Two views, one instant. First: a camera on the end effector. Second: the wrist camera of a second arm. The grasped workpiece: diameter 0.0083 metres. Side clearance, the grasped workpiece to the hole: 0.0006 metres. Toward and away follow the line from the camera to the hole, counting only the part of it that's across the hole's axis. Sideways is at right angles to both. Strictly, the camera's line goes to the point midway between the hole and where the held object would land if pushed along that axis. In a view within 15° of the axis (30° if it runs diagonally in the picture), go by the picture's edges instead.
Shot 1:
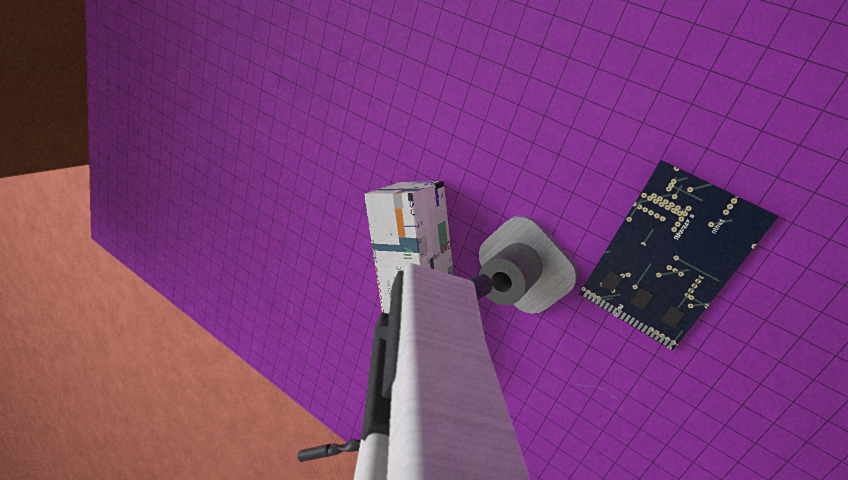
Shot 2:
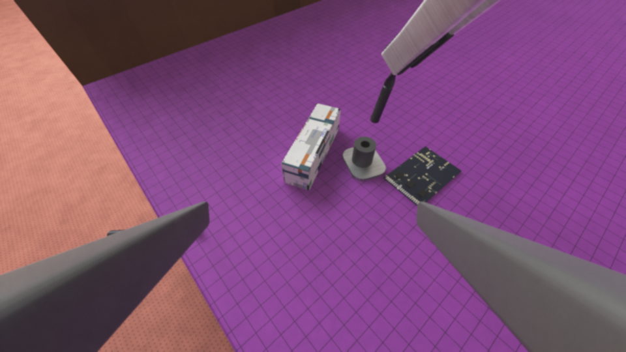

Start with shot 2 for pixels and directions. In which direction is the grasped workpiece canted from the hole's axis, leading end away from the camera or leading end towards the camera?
Towards
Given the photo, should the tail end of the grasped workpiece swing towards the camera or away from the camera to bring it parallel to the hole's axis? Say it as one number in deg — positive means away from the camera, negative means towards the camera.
-11
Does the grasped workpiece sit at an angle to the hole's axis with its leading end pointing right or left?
Left
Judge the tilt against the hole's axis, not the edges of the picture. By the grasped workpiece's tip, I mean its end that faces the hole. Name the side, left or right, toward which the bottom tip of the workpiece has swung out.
left
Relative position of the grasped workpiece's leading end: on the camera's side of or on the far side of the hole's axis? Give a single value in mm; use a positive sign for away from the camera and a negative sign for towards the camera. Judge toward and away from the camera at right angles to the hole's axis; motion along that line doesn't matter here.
8
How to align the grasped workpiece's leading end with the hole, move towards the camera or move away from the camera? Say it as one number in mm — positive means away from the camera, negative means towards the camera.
-8
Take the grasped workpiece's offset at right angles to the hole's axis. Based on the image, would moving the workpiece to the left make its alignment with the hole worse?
No
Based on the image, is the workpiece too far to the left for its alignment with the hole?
No
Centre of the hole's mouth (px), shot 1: [501, 282]
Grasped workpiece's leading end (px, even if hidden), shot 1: [483, 284]
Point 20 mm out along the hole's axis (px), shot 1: [482, 299]
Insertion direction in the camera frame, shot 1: [0.50, -0.28, 0.82]
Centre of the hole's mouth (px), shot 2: [365, 144]
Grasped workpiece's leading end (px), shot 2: [374, 121]
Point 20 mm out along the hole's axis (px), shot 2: [368, 129]
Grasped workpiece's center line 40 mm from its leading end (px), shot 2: [390, 80]
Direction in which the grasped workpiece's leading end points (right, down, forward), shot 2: [-0.18, 0.71, 0.68]
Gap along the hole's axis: 24 mm
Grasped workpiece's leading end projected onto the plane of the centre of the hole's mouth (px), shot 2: [369, 139]
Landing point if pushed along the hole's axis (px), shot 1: [505, 264]
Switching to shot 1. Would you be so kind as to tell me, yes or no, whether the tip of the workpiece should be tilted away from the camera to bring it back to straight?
No
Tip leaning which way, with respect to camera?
Away from the camera.
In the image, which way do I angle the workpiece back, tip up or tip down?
Tip up
